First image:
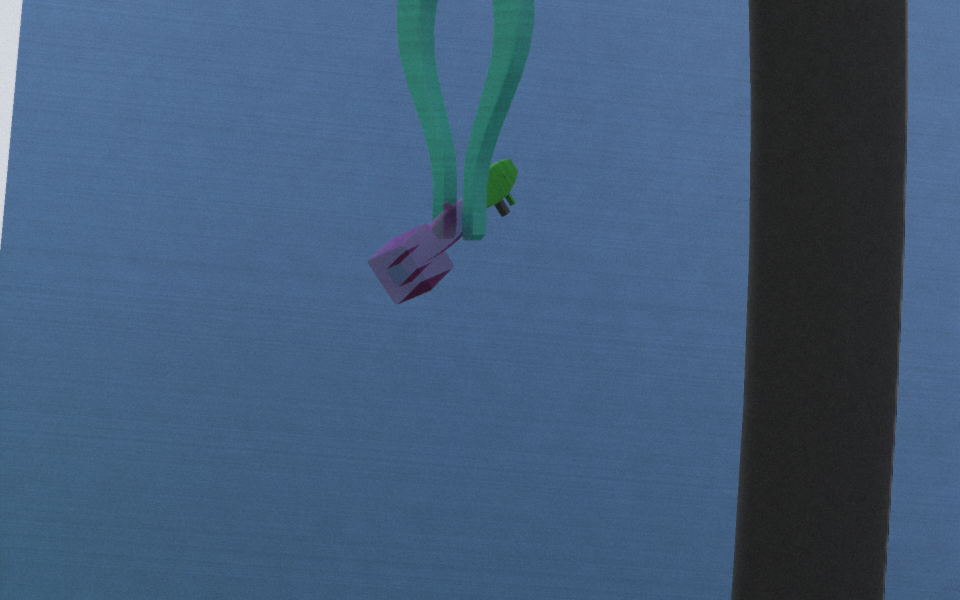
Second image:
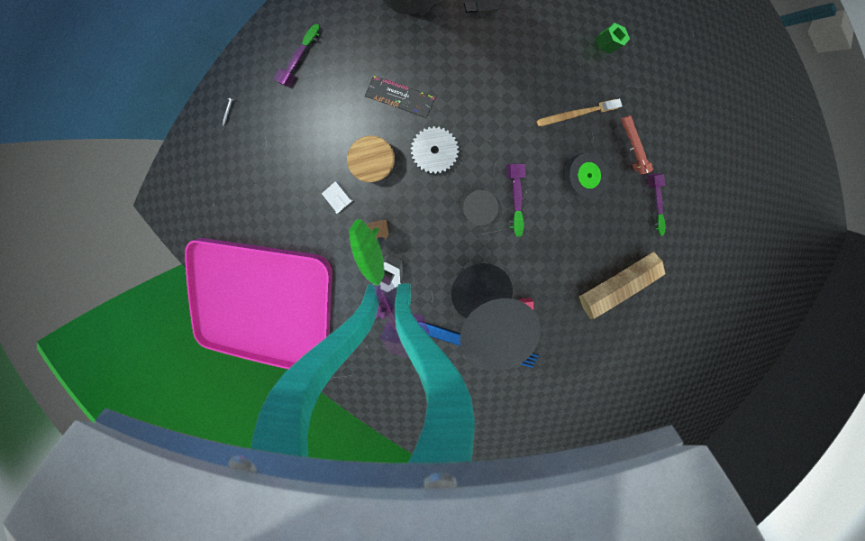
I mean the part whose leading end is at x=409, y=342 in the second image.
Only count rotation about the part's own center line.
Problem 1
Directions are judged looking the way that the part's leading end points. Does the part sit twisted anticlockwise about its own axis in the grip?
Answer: No
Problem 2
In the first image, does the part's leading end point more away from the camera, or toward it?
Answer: Toward
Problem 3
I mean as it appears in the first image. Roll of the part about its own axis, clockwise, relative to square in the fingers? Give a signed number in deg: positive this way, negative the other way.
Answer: -19
